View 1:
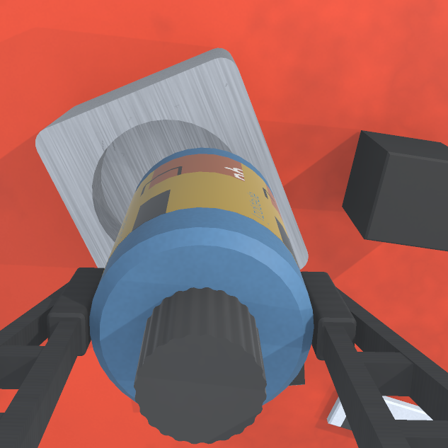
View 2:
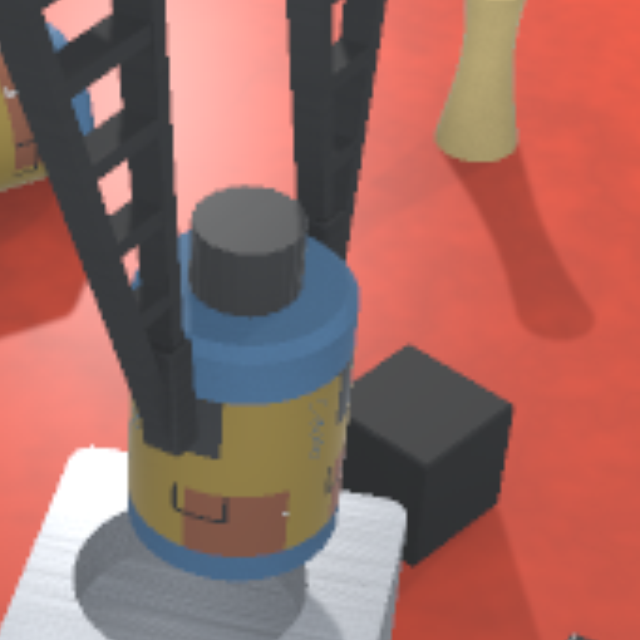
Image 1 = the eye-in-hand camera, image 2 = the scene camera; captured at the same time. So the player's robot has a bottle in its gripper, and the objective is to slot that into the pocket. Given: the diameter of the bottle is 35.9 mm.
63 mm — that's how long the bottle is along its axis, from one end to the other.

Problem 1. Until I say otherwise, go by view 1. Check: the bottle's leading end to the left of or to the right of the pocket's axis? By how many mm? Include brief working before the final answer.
Leading end at [203, 215], pocket at [168, 195]
Gap along the axis ≈ 9.2 mm
Pushed straight in, it lands at [203, 202]
Its miss has a component of 35.5 px to the right
Scale that way ≈ 3.78 px/mm
Offset = 35.5 / 3.78 = 9.4 mm
Answer: Right, 9.4 mm

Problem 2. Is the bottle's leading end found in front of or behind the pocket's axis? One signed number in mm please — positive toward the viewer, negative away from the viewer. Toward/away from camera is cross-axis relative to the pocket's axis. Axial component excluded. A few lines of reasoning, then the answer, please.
View 1: leading end at [203, 215], pocket at [168, 195]
View 2: leading end at [231, 515], pocket at [189, 578]
Let g be the gap along the axis, d the offset away from view 1's camera, and s the offset to the right in view 1
s ≈ 9.4 mm
In view 1 it looks 3.2 mm out along the axis: 0.35 g + 0.93 d - 0.09 s = 3.2
In view 2 it looks 11.2 mm out along the axis: 0.7 g - 0.46 d + 0.54 s = 11.2
Solving: g = 9.3 mm, d = 0.8 mm
Answer: -0.8

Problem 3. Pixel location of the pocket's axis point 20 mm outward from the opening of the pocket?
[162, 225]

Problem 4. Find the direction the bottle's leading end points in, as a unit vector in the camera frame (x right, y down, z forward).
[0.00, -0.31, 0.95]

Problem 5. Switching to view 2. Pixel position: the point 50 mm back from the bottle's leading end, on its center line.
[245, 285]

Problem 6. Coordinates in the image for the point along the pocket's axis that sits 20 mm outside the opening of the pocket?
[193, 494]

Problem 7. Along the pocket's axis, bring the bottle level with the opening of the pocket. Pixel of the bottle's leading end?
[229, 553]

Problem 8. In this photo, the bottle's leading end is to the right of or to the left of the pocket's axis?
Right

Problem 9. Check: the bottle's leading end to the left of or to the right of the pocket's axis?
Right
